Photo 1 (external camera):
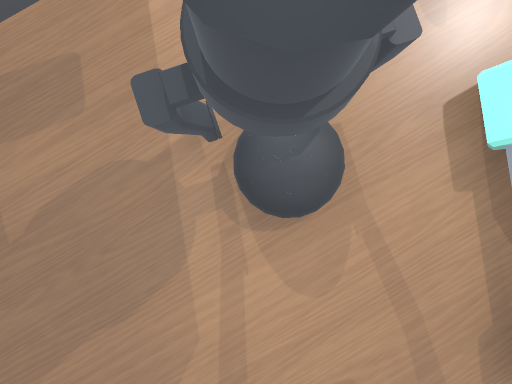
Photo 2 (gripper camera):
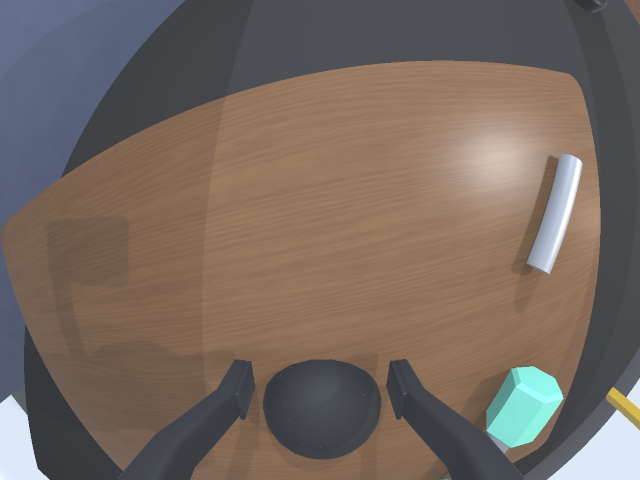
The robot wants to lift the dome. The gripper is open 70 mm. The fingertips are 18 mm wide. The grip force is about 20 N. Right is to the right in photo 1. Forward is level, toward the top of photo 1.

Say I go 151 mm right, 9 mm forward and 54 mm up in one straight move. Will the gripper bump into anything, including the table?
Yes
